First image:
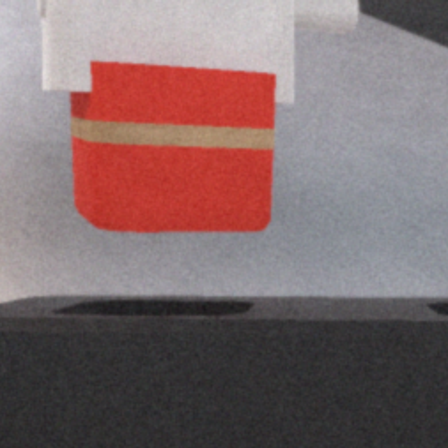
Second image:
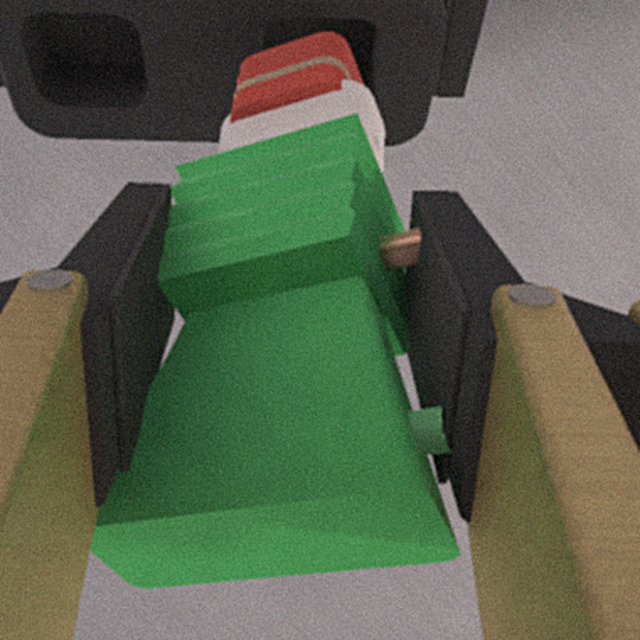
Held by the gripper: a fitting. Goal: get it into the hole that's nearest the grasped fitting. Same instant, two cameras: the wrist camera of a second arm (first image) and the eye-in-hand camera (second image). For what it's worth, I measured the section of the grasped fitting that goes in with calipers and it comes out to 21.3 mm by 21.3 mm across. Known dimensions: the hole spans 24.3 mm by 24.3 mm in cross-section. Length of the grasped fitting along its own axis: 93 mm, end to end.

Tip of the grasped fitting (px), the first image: (169, 220)
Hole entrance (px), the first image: (158, 307)
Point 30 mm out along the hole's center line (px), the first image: (151, 65)
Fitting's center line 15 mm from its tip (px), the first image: (169, 91)
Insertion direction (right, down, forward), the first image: [-0.01, 0.98, 0.21]
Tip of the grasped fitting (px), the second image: (306, 87)
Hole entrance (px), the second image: (319, 68)
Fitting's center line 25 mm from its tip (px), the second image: (298, 169)
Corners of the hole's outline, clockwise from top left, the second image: (258, 16), (385, 19), (372, 114), (260, 111)
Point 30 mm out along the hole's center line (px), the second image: (318, 176)
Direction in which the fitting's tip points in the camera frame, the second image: [0.10, -0.71, 0.69]
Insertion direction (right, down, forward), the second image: [0.05, -0.80, 0.59]
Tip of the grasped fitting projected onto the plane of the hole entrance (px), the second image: (307, 50)
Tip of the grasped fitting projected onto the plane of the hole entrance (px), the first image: (172, 310)

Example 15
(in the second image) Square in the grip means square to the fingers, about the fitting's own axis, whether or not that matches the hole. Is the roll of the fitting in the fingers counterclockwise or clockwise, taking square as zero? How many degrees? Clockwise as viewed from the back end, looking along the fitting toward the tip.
23° counterclockwise

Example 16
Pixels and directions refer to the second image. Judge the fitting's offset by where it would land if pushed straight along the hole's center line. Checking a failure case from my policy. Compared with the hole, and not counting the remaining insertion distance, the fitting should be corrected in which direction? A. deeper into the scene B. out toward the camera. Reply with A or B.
A

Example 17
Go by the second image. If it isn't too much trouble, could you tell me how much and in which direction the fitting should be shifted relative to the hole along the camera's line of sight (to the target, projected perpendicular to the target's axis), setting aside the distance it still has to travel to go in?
4.4 mm away from the camera

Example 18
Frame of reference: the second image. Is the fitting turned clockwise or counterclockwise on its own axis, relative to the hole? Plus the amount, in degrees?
23° counterclockwise

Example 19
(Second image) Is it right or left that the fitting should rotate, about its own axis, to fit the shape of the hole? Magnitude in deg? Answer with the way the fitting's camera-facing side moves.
23° right

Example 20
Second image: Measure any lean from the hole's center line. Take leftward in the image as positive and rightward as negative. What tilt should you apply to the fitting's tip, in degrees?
3°

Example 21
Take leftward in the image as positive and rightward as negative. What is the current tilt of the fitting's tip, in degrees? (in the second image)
-3°

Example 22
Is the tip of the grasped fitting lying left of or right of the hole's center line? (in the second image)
Left

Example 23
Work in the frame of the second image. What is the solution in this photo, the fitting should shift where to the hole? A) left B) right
B

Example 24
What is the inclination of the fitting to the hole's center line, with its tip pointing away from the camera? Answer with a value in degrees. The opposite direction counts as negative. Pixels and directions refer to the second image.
8

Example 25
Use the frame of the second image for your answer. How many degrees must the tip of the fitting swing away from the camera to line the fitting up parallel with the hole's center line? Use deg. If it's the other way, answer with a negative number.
-8

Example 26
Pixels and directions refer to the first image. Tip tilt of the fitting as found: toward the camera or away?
As found, the tip is tilted 8° away from the camera.
